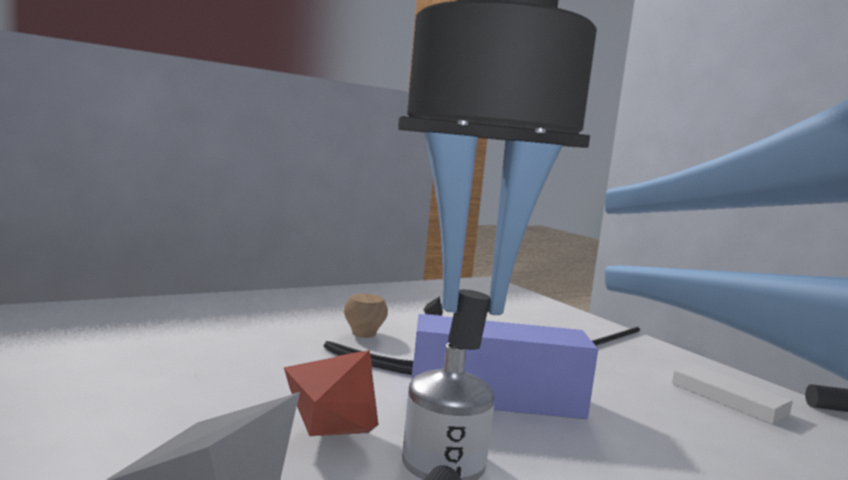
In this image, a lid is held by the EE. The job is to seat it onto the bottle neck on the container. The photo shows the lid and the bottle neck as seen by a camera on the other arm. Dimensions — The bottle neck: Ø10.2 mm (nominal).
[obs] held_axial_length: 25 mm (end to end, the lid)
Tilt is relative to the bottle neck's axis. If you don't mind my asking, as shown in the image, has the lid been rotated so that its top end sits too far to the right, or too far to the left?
Its top end sits 5.6° too far to the right.
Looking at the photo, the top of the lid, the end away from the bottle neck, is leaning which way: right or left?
right
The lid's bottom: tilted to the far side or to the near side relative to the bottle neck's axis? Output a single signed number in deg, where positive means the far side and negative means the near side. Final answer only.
-1.5
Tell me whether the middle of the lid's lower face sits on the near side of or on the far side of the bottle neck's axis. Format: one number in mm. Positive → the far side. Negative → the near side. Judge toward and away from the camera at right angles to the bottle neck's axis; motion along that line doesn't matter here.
-1
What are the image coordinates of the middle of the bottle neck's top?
(456, 345)
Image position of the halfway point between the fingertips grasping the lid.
(472, 312)
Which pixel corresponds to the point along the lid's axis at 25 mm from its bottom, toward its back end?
(474, 294)
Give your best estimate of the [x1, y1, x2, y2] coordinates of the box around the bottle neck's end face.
[446, 342, 466, 349]
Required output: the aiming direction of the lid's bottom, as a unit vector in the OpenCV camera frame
[-0.19, 0.97, 0.15]
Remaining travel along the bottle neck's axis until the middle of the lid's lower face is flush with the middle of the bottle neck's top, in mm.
2 mm
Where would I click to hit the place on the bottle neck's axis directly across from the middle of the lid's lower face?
(456, 342)
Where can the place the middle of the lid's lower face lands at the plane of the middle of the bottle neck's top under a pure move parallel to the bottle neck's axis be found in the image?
(463, 347)
